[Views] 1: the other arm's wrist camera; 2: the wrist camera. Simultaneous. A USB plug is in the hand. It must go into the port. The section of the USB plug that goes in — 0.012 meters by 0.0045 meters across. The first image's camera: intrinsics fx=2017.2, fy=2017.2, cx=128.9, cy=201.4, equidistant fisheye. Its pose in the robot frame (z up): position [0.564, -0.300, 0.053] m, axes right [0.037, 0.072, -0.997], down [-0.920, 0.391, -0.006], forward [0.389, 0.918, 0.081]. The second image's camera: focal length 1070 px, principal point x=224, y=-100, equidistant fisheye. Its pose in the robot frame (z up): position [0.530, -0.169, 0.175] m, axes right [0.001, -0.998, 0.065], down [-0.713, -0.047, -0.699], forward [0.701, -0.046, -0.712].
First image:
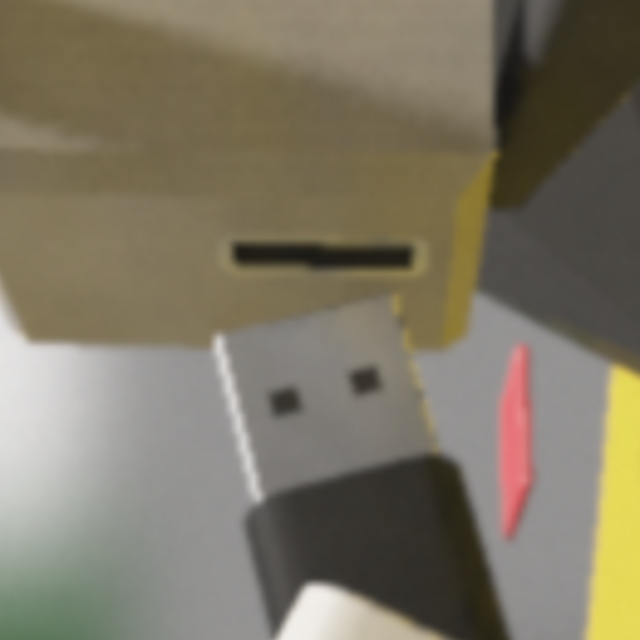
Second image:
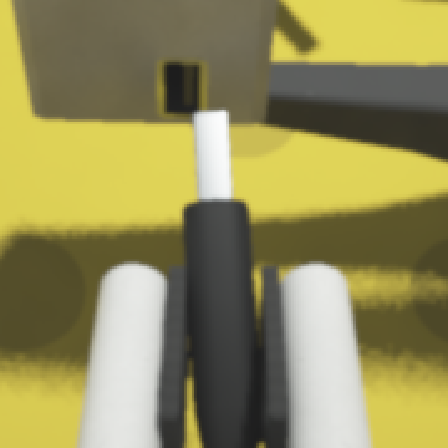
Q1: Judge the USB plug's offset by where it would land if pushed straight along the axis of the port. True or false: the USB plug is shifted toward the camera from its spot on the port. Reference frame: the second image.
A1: True

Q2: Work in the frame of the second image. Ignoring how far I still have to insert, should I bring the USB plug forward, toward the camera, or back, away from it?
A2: I should bring it back.

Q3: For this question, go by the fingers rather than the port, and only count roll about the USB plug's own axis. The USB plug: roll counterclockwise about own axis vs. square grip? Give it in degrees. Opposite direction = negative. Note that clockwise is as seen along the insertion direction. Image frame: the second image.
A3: -1

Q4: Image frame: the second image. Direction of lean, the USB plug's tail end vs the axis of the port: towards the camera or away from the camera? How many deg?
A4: 16° away

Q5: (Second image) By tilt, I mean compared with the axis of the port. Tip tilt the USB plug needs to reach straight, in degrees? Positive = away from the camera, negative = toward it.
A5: +16°

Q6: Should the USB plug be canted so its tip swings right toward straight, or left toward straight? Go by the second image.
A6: Right

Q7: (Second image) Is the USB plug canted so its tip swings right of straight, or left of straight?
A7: Left

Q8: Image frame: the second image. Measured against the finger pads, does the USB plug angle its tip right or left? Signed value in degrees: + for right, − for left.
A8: -4
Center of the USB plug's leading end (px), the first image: x=305, y=326
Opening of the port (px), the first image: x=323, y=255
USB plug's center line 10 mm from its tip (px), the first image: x=343, y=464
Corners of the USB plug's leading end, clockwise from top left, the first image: x=214, y=335, x=392, y=289, x=394, y=316, x=221, y=361
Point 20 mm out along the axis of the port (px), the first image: x=314, y=539
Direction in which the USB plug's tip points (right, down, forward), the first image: [-0.21, -0.86, 0.47]
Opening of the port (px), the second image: x=182, y=89
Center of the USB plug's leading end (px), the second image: x=210, y=125
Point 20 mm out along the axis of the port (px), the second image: x=178, y=214
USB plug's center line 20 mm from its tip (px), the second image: x=218, y=269
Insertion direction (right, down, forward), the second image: [0.00, -0.70, 0.72]
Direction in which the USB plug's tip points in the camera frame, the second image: [-0.06, -0.87, 0.50]
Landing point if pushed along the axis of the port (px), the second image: x=210, y=86
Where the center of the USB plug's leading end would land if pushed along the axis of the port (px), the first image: x=308, y=233

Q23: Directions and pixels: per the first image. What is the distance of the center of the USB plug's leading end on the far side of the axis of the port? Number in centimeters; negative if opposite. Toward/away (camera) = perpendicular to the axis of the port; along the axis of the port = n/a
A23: -0.4

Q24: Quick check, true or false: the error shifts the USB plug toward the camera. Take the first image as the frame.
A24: True
